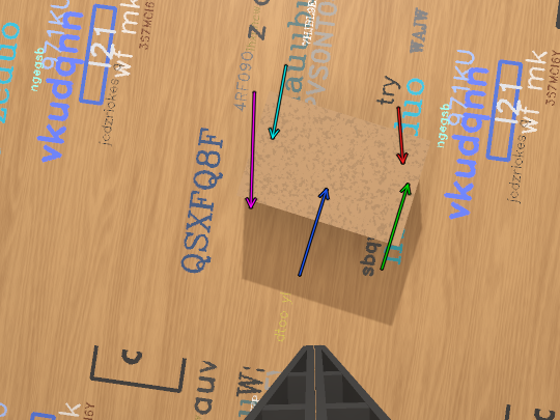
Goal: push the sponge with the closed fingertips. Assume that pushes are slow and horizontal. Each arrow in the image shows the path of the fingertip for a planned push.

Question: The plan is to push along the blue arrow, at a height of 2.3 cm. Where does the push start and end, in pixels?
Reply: From (299, 275) to (326, 189)

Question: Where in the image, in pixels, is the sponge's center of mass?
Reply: (332, 170)

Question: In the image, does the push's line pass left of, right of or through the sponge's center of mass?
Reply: Through it

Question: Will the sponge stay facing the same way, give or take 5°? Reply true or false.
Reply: true
